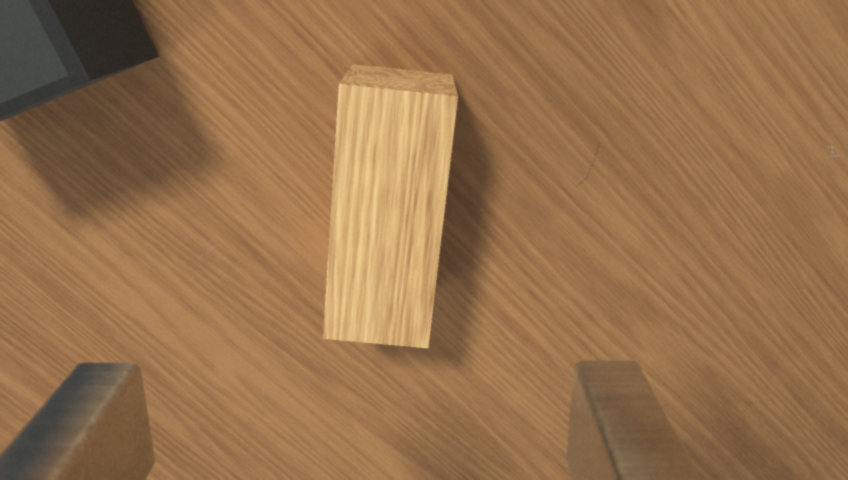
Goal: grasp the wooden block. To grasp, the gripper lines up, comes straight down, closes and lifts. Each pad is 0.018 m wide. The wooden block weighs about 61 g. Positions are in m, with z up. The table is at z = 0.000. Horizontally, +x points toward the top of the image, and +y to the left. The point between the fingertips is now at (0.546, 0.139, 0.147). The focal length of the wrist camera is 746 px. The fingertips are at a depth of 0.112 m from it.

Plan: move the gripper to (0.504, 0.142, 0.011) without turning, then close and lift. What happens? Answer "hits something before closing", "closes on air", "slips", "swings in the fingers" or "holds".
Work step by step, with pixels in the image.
Open fingertips: (295, 296) and (479, 295)
Their height above the table: 0.011 m
Way in: clear.
The fingers overlap it by 0.031 m from their tips.
Width at the pads: 0.032 m
Once gripped, the pads press on it head-on.
Weight: about 61 g
Center of mass: (389, 202), 0.035 m horizontally from the middle of where it's gripped
The pads can hold that.
Answer: holds
